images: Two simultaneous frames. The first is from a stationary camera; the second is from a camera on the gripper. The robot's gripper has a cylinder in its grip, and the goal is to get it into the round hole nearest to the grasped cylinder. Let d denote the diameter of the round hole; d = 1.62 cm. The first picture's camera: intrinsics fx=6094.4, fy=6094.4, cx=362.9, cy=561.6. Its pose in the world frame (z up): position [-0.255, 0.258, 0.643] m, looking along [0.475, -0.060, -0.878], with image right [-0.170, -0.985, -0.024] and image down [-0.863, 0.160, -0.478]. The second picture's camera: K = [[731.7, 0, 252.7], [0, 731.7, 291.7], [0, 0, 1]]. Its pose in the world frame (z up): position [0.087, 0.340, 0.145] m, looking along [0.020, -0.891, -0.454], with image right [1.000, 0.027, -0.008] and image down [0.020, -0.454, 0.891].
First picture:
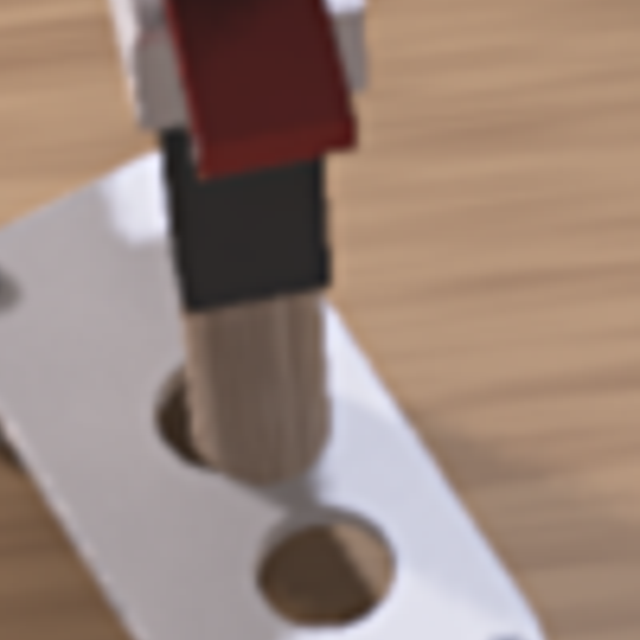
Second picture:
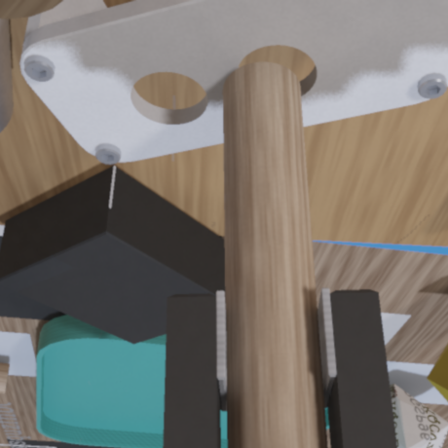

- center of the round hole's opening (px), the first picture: (224, 411)
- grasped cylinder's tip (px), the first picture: (263, 425)
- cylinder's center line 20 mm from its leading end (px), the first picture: (254, 330)
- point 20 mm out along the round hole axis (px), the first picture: (216, 321)
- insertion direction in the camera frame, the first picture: [0.02, 0.48, 0.88]
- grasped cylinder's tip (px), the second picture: (261, 90)
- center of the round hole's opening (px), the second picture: (276, 75)
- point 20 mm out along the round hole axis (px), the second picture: (277, 155)
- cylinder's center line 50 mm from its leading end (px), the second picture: (271, 308)
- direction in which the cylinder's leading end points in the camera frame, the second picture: [-0.03, -0.89, 0.46]
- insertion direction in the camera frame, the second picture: [0.01, -0.89, 0.45]
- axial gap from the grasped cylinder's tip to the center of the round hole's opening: 0.4 mm
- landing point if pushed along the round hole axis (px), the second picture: (261, 88)
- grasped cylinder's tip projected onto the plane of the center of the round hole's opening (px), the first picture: (263, 427)

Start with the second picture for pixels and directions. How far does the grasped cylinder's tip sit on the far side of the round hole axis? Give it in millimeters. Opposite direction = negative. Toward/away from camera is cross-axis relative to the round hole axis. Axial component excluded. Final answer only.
3.8

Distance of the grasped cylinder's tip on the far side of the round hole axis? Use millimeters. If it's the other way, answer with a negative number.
3.8

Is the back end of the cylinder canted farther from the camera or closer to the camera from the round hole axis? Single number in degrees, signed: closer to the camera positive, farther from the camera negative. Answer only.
0

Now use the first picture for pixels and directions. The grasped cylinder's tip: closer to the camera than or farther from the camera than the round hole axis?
closer

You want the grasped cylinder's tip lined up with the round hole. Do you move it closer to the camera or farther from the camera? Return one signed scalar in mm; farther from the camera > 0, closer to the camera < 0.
2.6
